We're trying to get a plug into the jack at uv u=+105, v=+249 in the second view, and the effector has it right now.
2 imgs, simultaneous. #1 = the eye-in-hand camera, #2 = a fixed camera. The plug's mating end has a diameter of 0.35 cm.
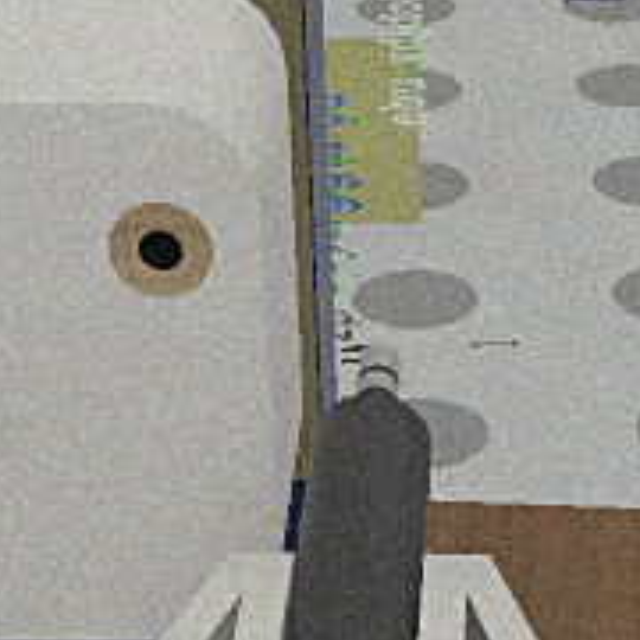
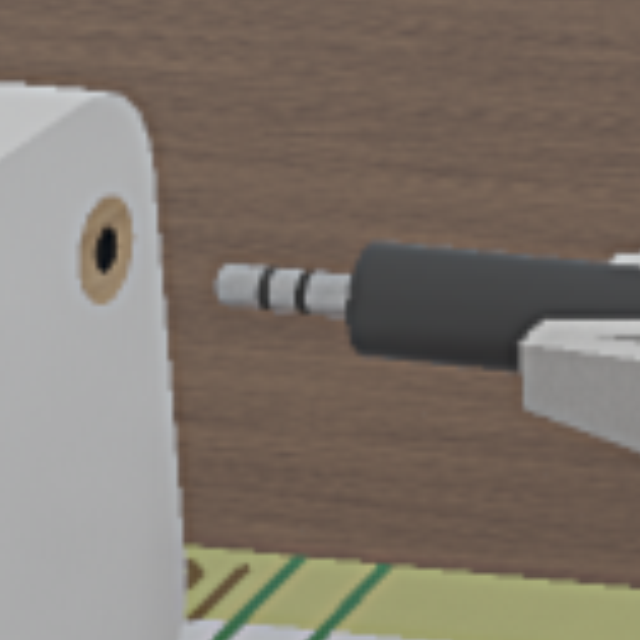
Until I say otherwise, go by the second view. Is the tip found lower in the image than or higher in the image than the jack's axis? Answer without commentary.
Lower
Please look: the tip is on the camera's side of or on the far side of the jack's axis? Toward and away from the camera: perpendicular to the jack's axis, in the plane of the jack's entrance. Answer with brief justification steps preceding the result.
The second view: tip at [223, 284], jack at [105, 249]
The first view: tip at [380, 358], jack at [160, 250]
Let g be the gap along the axis, d the offset away from the second view's camera, and s the offset downward in the second view
s ≈ 1.8 mm
In the second view it looks 10.0 mm out along the axis: 0.87 g + 0.49 d = 10.0
In the first view it looks 20.1 mm across the axis (right is positive): 0.99 d - 0.11 s = 20.1
Solving: g = -0.1 mm, d = 20.5 mm
Answer: Far side
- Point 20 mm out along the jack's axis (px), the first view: [128, 371]
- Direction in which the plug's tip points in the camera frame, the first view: [0.03, -0.58, 0.82]
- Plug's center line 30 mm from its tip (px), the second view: [547, 316]
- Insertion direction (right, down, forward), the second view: [-0.94, -0.01, 0.35]
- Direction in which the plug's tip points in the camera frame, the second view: [-0.94, -0.01, 0.35]
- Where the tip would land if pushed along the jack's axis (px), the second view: [221, 283]
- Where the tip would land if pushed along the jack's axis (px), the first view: [380, 357]
